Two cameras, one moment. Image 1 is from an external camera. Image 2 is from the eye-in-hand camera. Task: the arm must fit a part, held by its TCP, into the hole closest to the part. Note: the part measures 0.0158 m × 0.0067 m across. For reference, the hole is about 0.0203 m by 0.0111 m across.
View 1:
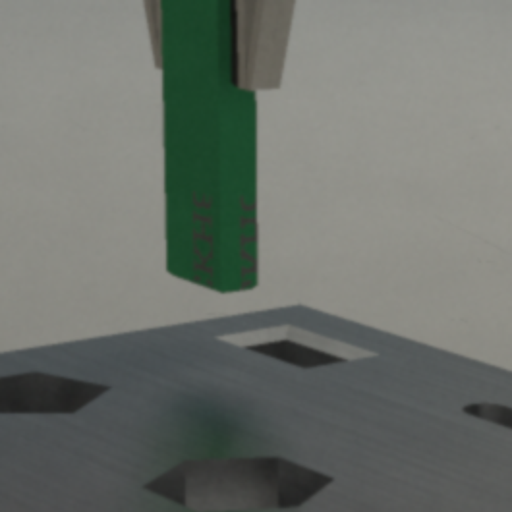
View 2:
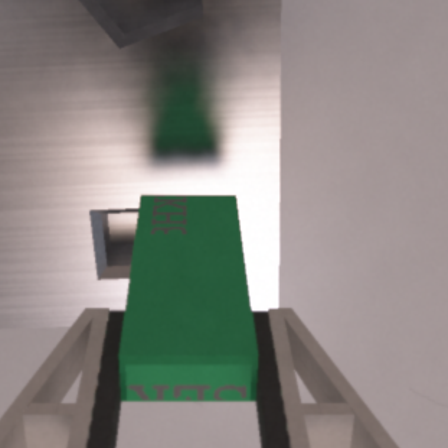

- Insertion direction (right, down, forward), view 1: [-0.05, 0.95, 0.30]
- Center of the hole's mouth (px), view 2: (157, 243)
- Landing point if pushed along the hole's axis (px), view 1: (212, 348)
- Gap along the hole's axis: 10.7 mm
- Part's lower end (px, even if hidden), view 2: (188, 210)
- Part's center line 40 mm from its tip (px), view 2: (188, 352)
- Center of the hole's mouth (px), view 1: (296, 345)
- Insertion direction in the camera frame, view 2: [0.00, -0.48, 0.88]
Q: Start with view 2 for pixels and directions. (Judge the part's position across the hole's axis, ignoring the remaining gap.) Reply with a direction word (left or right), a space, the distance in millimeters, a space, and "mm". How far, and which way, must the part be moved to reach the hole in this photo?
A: left 5.3 mm
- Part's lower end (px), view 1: (211, 282)
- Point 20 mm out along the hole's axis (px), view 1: (296, 223)
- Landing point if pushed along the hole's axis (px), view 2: (188, 184)
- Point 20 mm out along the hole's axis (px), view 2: (153, 300)
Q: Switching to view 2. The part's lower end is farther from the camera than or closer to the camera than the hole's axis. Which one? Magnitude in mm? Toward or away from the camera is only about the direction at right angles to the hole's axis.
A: Closer, 12.1 mm
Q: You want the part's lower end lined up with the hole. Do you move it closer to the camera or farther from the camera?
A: Farther
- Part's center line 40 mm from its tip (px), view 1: (208, 25)
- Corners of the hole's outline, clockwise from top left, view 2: (100, 218), (210, 214), (212, 267), (106, 271)
